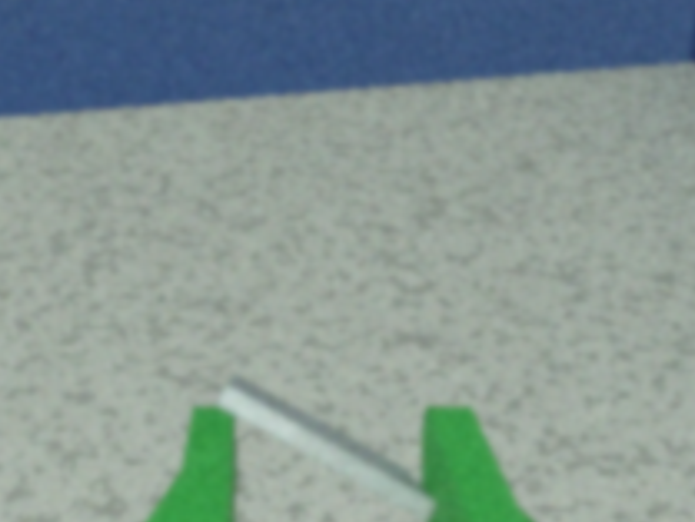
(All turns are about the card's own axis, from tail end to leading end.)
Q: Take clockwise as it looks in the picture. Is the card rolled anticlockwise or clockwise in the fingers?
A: clockwise

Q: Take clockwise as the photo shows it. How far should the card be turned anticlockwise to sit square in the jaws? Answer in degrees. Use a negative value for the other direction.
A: 29.2

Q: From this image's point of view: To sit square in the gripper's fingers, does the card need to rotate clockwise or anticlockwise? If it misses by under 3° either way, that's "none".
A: anticlockwise

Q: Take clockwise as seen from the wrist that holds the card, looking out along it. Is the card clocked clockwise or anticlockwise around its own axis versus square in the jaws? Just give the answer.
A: clockwise
